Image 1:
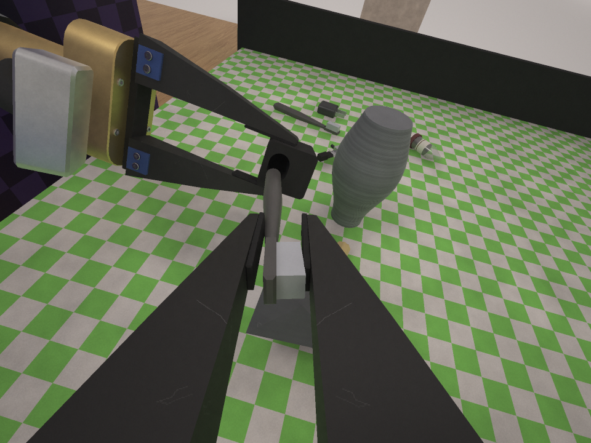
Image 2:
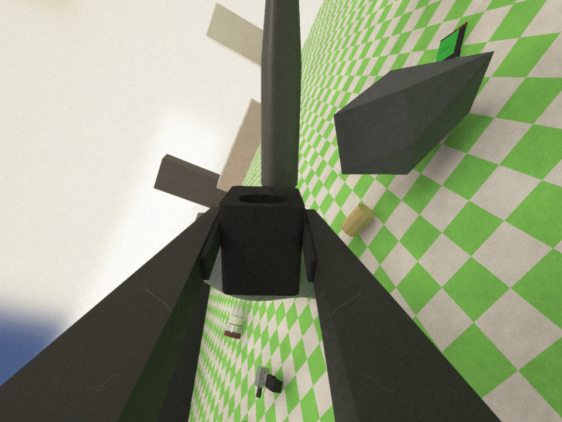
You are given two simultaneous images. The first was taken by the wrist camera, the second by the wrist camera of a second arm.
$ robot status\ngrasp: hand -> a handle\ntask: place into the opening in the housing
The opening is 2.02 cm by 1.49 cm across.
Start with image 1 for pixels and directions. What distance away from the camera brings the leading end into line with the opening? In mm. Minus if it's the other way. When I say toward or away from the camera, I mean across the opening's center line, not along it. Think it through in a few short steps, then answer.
Image 1: leading end at (273, 177), opening at (278, 167)
Image 2: leading end at (279, 193), opening at (261, 198)
Let g be the gap along the axis, d the offset away from image 1's camera, and s the offset to the right in image 1
s ≈ -2.1 mm
In image 1 it looks 7.7 mm out along the axis: 0.25 g + 0.97 d + 0.02 s = 7.7
In image 2 it looks 2.4 mm out along the axis: 0.97 g + 0.03 d + 0.25 s = 2.4
Solving: g = 2.8 mm, d = 7.3 mm
=> -7.3
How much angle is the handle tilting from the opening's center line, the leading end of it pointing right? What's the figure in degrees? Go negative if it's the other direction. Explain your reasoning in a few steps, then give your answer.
Leading end at (273, 177)
50 mm back along its center line: (272, 202)
If it were straight, that would be at (269, 203)
The difference has a component of 3.5 px right
At about 1.82 px/mm, that's 3.5 / 1.82 = 1.9 mm
Its tail end leans asin(1.9 / 50) = 2° that way, so its leading end points left
=> -2
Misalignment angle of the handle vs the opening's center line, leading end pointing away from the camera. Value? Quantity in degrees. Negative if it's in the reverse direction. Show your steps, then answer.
If it were straight, the handle would be seen about 16° from end-on
It's seen about 16° from end-on
Its tail end leans 16 - 16 = 0°
=> 0
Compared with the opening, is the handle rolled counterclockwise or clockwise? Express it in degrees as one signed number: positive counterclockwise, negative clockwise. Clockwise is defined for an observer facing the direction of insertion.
18
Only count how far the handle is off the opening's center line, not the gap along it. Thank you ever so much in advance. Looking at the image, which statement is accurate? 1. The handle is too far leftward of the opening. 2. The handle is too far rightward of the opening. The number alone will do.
1
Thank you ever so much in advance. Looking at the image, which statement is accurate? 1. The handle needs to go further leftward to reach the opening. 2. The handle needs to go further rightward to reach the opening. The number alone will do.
2
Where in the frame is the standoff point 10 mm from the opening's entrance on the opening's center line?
(277, 171)
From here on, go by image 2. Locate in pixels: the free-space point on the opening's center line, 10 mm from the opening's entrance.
(262, 175)
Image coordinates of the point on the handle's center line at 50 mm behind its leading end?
(281, 63)
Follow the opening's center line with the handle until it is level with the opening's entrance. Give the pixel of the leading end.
(279, 199)
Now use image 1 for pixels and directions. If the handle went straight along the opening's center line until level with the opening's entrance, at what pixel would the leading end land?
(273, 176)
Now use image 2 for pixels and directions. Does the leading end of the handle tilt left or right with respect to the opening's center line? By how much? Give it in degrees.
Right, 1°
